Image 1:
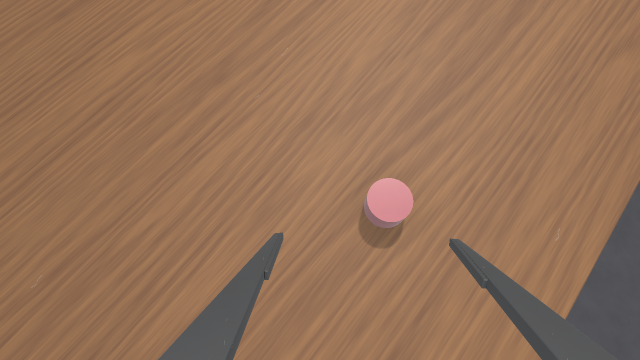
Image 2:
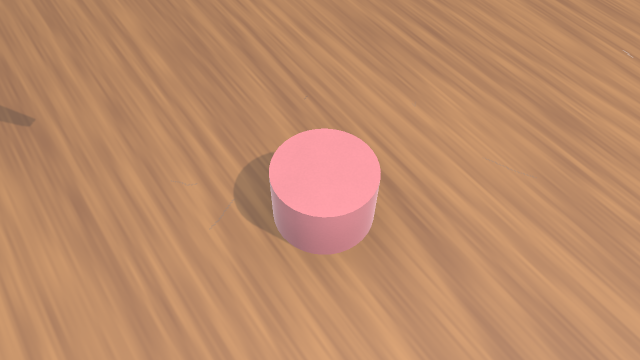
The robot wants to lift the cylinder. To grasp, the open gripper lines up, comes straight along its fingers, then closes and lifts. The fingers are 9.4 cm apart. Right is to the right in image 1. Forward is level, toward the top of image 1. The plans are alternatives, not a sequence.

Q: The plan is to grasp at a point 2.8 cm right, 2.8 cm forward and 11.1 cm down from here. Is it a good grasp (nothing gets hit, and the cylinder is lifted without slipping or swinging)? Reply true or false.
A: false

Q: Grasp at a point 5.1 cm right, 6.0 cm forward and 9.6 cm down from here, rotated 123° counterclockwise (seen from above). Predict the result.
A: A finger catches its edge, and pushes it aside.

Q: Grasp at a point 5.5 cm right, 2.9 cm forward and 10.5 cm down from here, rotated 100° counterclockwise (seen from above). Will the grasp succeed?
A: No.

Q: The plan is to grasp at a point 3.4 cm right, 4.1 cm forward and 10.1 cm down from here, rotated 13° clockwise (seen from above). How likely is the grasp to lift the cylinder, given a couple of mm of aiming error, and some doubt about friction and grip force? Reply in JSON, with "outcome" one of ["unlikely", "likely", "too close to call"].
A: {"outcome": "too close to call"}

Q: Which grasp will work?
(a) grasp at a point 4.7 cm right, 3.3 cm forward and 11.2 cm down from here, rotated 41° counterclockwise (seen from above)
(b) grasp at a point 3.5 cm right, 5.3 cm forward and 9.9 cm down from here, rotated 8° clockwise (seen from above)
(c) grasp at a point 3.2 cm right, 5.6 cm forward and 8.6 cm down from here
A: (b)

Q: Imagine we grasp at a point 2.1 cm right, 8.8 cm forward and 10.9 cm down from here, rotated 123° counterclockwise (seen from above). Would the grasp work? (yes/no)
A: no

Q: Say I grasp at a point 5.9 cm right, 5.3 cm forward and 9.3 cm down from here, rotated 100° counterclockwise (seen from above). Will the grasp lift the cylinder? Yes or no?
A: No
